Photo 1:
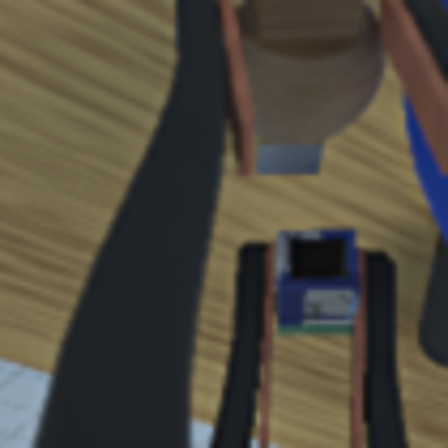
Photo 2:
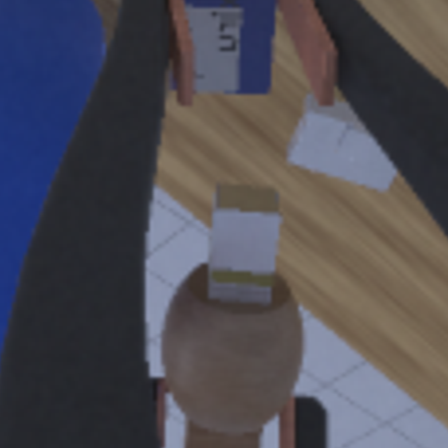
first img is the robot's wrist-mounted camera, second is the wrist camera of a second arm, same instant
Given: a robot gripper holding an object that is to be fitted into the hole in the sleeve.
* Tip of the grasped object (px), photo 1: [285, 155]
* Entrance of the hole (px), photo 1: [318, 258]
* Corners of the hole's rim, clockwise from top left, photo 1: [287, 238], [345, 237], [349, 278], [289, 278]
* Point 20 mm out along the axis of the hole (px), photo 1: [323, 209]
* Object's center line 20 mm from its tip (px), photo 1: [293, 96]
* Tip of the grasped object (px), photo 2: [247, 198]
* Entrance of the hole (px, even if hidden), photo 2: [218, 73]
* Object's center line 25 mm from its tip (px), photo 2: [234, 323]
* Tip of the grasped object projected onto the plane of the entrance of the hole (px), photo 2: [258, 51]
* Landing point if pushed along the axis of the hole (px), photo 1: [281, 224]

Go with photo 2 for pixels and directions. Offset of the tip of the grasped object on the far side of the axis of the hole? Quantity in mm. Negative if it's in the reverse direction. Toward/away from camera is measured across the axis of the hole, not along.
6.8

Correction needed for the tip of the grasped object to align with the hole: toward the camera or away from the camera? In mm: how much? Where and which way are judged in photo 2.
Toward, 6.8 mm

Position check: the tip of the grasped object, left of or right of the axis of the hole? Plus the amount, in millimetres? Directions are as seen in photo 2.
Right, 5.4 mm

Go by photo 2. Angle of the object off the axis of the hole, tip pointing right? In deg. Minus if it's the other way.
1.9

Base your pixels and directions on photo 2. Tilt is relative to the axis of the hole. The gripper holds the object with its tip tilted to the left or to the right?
The tip is tilted to the right.

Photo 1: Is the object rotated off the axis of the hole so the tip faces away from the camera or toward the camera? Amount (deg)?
Away, 1.4°
